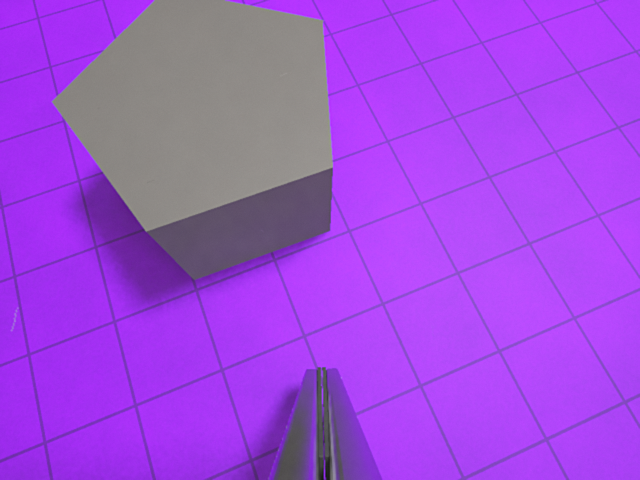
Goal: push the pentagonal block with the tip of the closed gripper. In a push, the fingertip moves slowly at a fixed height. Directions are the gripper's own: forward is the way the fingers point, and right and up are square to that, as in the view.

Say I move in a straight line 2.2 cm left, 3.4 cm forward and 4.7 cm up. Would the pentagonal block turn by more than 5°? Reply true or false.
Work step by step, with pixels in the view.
The push goes from (322, 398) to (231, 166).
In the view, it goes mostly up.
The center of mass is at (221, 139). Projected to the push's height, it's at (228, 158).
The push's line passes through the center of mass.
Pushing up, through the center of mass, slides it with almost no turn.
Answer: false
